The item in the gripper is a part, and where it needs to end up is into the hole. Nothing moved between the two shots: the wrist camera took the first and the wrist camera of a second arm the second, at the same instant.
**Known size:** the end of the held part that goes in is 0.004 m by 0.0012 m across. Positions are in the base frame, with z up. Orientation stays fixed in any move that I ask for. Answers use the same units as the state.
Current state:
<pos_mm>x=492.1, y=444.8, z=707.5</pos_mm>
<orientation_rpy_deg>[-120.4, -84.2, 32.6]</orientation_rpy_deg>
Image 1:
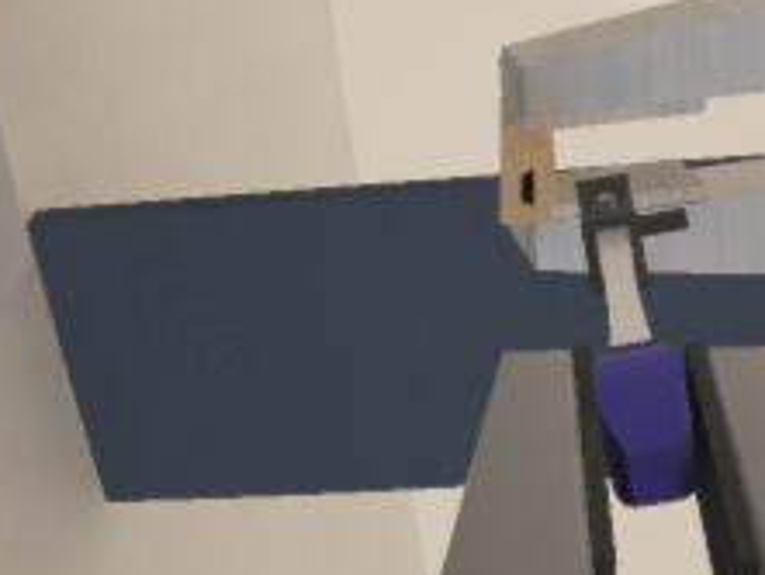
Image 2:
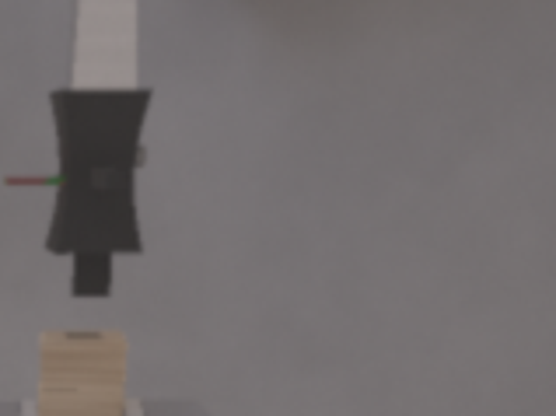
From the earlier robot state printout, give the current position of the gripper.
x=492.1, y=444.8, z=707.5
